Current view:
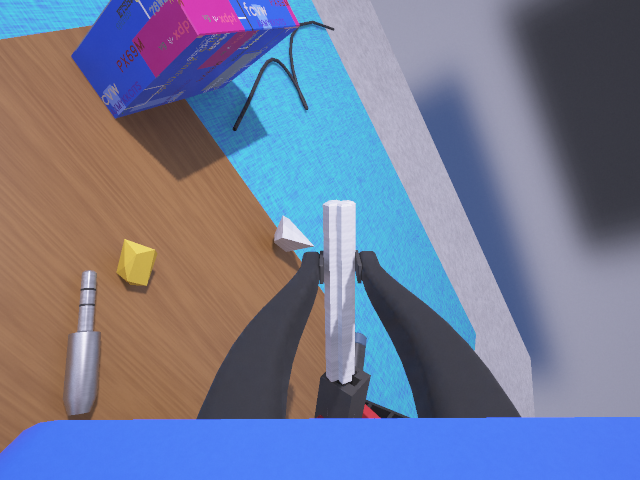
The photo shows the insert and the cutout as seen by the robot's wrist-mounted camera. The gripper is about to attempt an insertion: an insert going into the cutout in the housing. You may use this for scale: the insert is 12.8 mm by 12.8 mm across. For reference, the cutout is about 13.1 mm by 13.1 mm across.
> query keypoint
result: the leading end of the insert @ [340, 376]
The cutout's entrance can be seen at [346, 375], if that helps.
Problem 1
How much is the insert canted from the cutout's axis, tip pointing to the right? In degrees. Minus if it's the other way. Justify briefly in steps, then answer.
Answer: Tip at [340, 376]
50 mm back along its center line: [339, 279]
If it were straight, that would be at [355, 286]
The difference has a component of 17.5 px to the left
At about 2.3 px/mm, that's 17.5 / 2.3 = 7.6 mm
Its rear end leans asin(7.6 / 50) = 9° that way, so its tip points to the right
=> 9
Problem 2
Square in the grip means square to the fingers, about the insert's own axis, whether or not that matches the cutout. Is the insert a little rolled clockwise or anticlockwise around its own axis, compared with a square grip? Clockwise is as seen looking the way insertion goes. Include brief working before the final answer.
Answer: Across its tip, its midline runs from [330, 380] to [350, 372]
Square in the fingers, that would run from [328, 376] to [352, 376]
So it's rolled about 28° anticlockwise
=> Anticlockwise
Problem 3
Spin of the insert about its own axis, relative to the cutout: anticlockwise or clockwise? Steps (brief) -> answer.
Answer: Across its tip, its midline runs from [330, 380] to [350, 372]
Matched to the cutout, that would run from [333, 382] to [346, 370]
So it's rolled about 27° clockwise
=> Clockwise
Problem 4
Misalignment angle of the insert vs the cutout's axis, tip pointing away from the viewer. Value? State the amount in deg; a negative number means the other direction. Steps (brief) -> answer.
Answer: Tip at [340, 376]
50 mm back along its center line: [339, 279]
If it were straight, that would be at [355, 286]
The difference has a component of 5.1 px away from the viewer
At about 1.11 px/mm, that's 5.1 / 1.11 = 4.6 mm
Its rear end leans asin(4.6 / 50) = 5° that way, so its tip points toward the viewer
=> -5
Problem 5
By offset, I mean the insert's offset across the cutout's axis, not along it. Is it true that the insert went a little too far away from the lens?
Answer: No
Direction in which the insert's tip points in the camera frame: [0.02, 0.96, 0.27]
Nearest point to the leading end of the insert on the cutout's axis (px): [346, 373]
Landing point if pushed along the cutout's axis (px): [340, 378]
